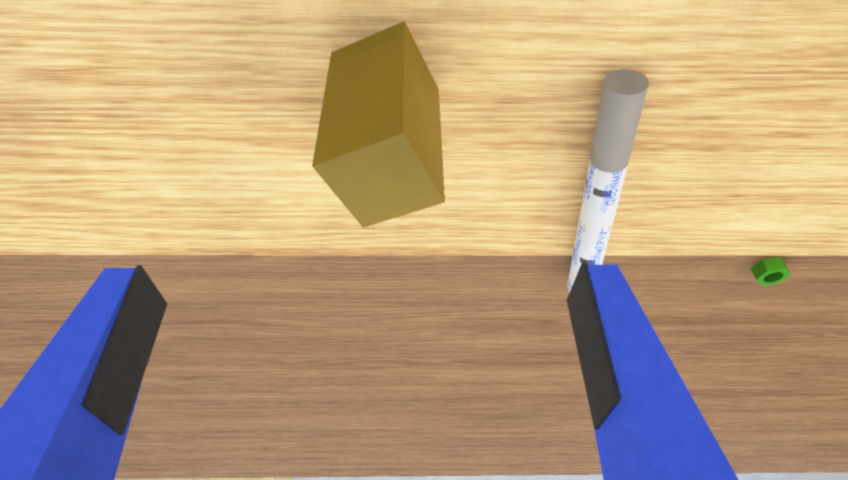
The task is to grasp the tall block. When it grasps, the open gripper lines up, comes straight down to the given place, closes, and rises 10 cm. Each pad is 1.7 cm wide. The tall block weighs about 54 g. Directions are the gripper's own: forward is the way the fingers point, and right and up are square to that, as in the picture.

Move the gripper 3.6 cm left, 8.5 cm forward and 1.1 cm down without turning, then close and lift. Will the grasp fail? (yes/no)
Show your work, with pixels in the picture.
Open fingertips: [136, 104] and [421, 103]
Their height above the table: 2.1 cm
Way in: a finger hits the tall block at [426, 170].
Answer: yes

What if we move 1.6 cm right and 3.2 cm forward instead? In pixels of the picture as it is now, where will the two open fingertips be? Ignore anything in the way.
[247, 189] and [608, 187]

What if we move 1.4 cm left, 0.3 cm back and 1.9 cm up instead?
[48, 246] and [530, 243]

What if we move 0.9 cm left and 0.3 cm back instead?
[112, 295] and [537, 292]

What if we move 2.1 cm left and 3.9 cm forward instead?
[122, 174] and [476, 172]
